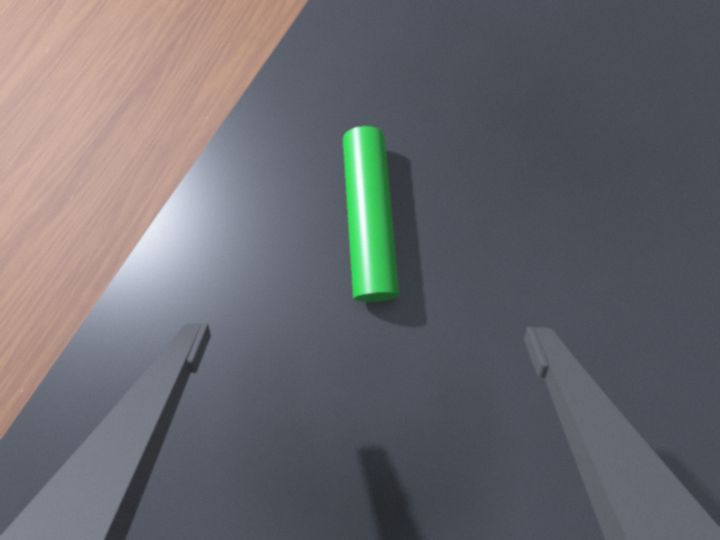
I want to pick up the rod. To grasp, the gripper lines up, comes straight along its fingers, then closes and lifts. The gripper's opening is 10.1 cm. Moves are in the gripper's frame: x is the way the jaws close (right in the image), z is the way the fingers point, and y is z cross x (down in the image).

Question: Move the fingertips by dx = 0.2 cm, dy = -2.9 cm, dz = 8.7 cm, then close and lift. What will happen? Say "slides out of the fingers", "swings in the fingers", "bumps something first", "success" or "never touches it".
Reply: never touches it

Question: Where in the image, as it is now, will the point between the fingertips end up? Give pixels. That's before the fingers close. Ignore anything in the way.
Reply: [373, 146]

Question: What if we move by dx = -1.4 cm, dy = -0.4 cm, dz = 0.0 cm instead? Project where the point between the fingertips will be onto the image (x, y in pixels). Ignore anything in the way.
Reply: [322, 320]

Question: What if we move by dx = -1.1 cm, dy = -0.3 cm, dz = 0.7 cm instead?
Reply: [333, 309]

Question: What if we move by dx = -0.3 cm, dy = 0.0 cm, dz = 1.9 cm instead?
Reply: [358, 293]
